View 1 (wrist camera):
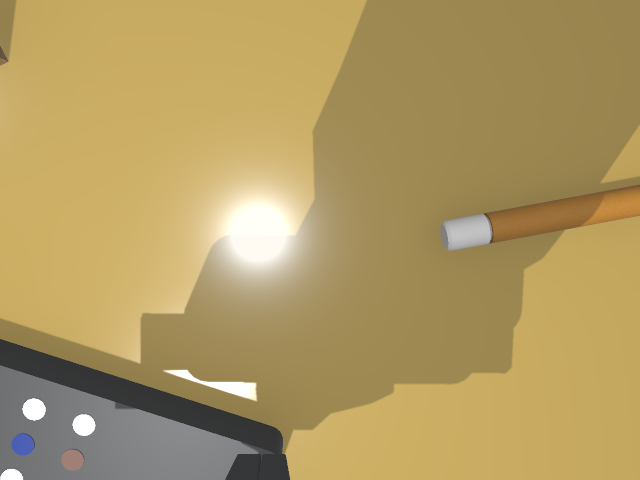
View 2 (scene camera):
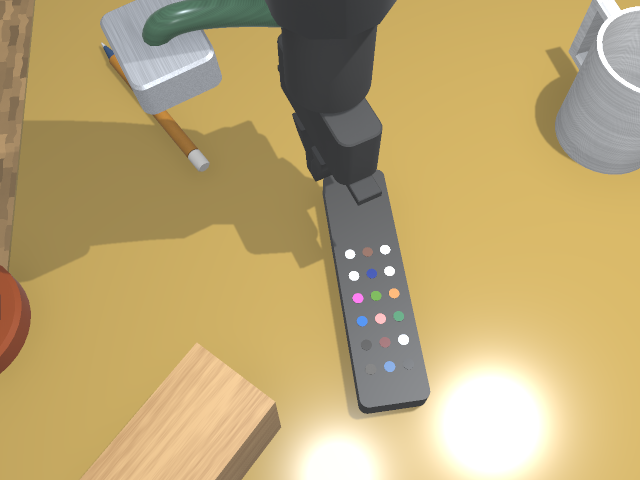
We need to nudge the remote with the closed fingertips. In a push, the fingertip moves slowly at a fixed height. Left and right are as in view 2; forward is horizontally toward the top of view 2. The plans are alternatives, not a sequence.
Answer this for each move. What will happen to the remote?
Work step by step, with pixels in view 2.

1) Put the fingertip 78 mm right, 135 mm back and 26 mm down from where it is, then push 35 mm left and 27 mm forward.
Center of mass: (371, 284)
Path: (450, 371) to (393, 330)
Looking along the push, its line passes 18 mm left of the center of mass.
Pushing on the left turns it clockwise.
Answer: It slides, and turns clockwise by about 15° (seen from above).

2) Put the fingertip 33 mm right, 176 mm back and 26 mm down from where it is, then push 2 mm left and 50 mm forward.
Center of mass: (371, 284)
Path: (382, 438) to (376, 358)
Looking along the push, its line passes 1 mm left of the center of mass.
That leaves almost no lever to turn it.
Answer: It slides along with almost no turn.

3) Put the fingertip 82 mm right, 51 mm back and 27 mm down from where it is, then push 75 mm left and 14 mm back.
Center of mass: (371, 284)
Path: (445, 252) to (336, 271)
Looking along the push, its line passes 13 mm right of the center of mass.
Pushing on the right turns it counterclockwise.
Answer: It slides, and turns counterclockwise by about 35° (seen from above).

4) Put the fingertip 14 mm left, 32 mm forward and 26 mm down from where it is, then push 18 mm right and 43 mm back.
Center of mass: (371, 284)
Path: (306, 149) to (332, 201)
The line of the push goes through the center of mass.
That leaves almost no lever to turn it.
Answer: It slides along with almost no turn.
